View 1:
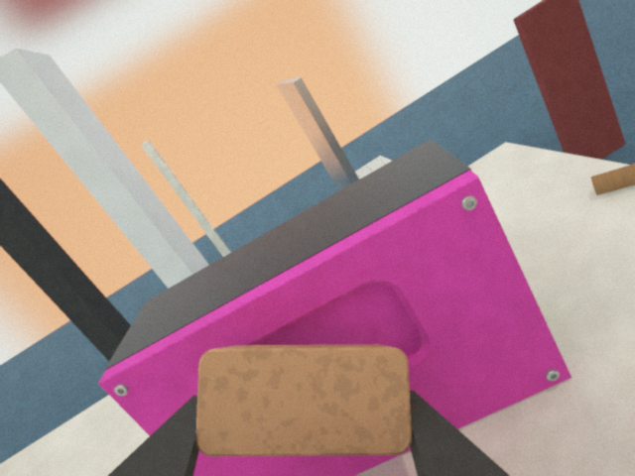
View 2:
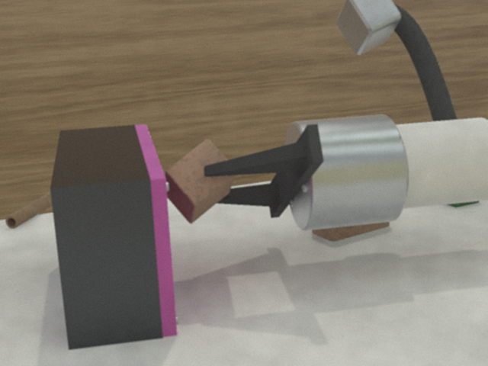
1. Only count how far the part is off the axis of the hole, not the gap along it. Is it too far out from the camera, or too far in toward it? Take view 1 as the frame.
Too far out from the camera, 2.6 mm.

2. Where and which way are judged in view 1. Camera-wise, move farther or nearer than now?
Nearer

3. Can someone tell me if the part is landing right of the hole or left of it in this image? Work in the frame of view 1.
It's landing left of it.

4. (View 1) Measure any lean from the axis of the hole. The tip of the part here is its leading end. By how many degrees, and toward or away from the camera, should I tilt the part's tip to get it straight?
34 degrees, toward the camera.

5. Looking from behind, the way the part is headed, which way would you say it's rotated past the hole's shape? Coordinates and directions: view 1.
Clockwise.

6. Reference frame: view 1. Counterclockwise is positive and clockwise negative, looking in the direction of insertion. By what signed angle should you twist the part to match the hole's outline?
+31°
